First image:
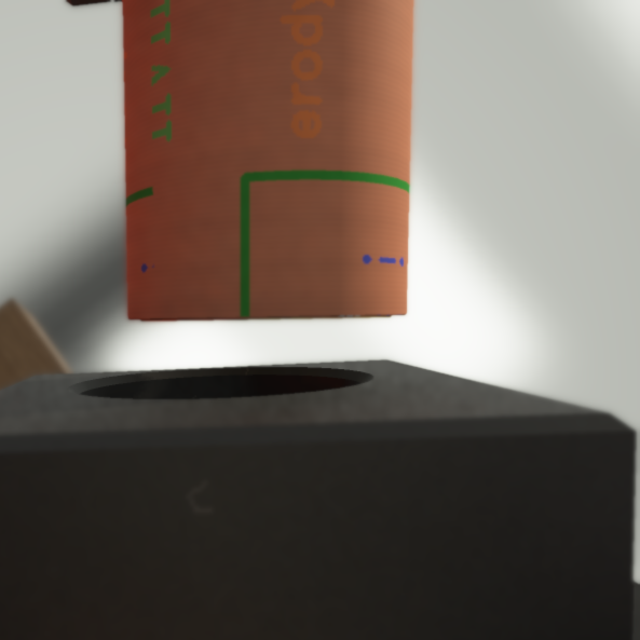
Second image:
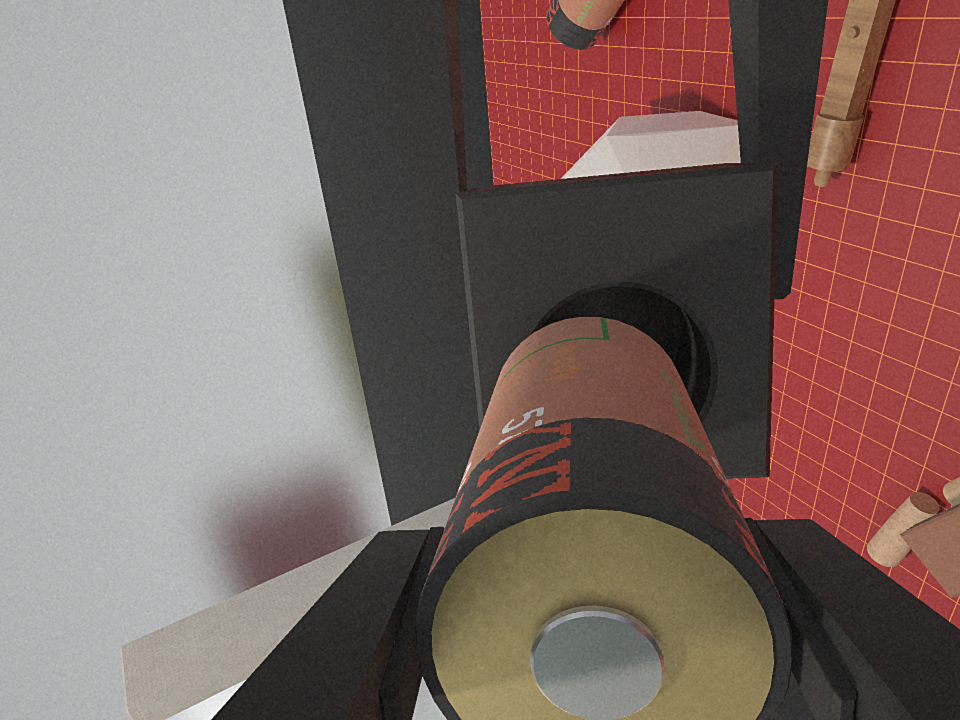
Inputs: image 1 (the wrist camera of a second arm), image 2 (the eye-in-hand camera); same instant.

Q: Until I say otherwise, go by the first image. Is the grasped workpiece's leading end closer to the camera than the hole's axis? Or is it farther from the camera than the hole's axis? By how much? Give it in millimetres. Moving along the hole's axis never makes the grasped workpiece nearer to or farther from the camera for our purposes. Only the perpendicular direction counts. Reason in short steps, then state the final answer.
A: The first image: tip at [262, 320], hole at [216, 380]
The second image: tip at [587, 407], hole at [617, 378]
Let g be the gap along the axis, d the offset away from the first image's camera, and s the offset to the right in the first image
s ≈ 5.7 mm
In the first image it looks 7.1 mm out along the axis: 1.0 g + 0.1 d = 7.1
In the second image it looks 3.6 mm out along the axis: 0.32 g + 0.91 d - 0.28 s = 3.6
Solving: g = 6.8 mm, d = 3.3 mm
Final answer: Farther, 3.3 mm
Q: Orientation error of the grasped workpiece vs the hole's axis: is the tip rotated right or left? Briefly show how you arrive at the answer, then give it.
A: Tip at [262, 320]
30 mm back along its center line: [262, 64]
If it were straight, that would be at [254, 64]
The difference has a component of 8.6 px right
At about 8.69 px/mm, that's 8.6 / 8.69 = 1.0 mm
Its rear end leans asin(1.0 / 30) = 2° that way, so its tip points left
Final answer: Left
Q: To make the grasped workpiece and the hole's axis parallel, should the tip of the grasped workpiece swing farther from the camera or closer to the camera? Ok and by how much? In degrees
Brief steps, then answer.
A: If it were straight, the grasped workpiece would be seen about 89° from end-on
It's seen about 90° from end-on
Its rear end leans 90 - 89 = 1° farther from the camera, so its tip points closer to the camera
Final answer: Farther, 1°
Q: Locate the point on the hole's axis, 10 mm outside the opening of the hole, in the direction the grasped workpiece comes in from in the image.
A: [213, 296]
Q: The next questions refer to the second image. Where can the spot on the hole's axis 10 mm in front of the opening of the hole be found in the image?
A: [622, 396]
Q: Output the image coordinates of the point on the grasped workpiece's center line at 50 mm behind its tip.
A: [593, 582]
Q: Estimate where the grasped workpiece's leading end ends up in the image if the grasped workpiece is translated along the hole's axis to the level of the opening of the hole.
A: [585, 394]
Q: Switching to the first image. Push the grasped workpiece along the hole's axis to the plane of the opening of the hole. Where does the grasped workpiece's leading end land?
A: [263, 375]
